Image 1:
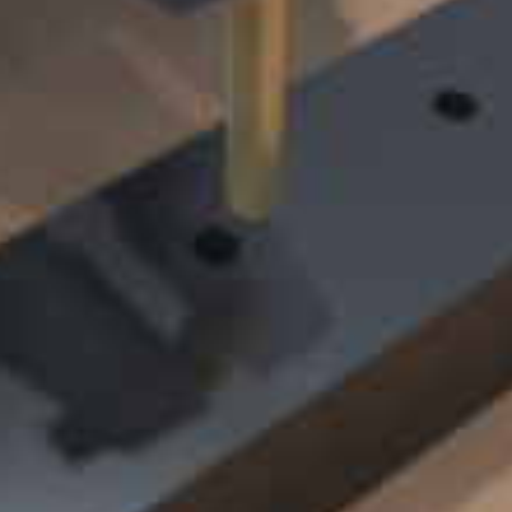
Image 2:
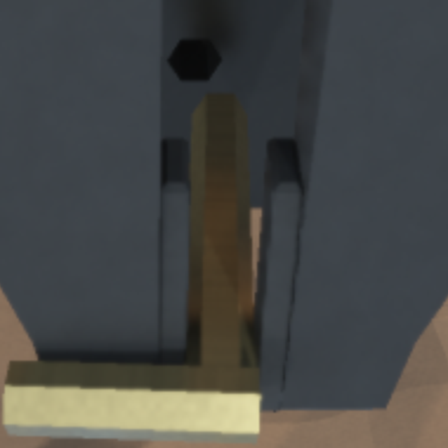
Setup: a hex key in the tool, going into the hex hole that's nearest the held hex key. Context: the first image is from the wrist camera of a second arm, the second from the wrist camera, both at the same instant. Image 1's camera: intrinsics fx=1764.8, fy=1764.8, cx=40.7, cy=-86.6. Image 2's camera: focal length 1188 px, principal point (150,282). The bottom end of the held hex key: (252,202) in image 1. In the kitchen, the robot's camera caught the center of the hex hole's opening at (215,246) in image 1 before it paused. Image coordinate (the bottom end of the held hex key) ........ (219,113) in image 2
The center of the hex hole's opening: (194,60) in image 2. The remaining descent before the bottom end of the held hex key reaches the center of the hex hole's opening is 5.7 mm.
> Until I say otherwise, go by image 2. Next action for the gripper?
Swing the hex key's back end 2° right and 5° farther from the camera, pivoting on its tip. Move the hex key 1.8 mm left and 1.8 mm closer to the camera. Then push it straight in.
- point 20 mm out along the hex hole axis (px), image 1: (239,77)
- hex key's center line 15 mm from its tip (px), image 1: (255,67)
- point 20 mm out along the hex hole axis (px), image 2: (202,203)
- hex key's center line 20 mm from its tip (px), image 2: (219,251)
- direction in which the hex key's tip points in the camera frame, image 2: [0.05, -0.60, 0.80]
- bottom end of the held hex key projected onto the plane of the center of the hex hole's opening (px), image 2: (216,76)
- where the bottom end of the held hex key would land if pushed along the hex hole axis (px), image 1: (245,248)
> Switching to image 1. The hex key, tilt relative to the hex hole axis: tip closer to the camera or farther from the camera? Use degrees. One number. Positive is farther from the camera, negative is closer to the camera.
-1
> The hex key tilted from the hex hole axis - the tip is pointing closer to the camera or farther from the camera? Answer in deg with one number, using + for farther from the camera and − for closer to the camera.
-1
